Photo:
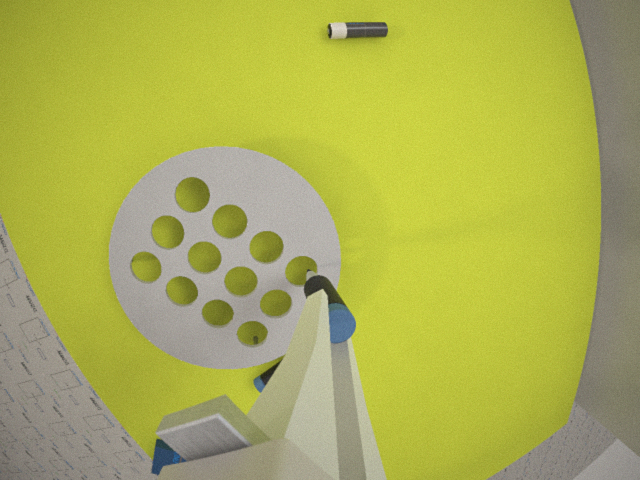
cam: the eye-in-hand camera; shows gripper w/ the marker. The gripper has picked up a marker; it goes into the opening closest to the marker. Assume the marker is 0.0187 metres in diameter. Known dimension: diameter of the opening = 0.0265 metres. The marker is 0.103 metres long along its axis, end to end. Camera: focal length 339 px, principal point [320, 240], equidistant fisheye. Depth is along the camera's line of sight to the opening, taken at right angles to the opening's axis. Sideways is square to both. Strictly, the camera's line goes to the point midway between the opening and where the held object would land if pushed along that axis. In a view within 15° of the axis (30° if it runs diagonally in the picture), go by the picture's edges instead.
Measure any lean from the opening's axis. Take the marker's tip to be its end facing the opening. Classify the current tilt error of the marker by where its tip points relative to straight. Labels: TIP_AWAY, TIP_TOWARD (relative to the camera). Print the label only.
TIP_AWAY

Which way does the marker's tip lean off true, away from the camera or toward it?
Away

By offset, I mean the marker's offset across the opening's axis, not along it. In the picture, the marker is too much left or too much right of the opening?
Too much right

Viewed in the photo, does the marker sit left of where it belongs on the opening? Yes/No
No

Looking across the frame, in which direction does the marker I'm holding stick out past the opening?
To the right.
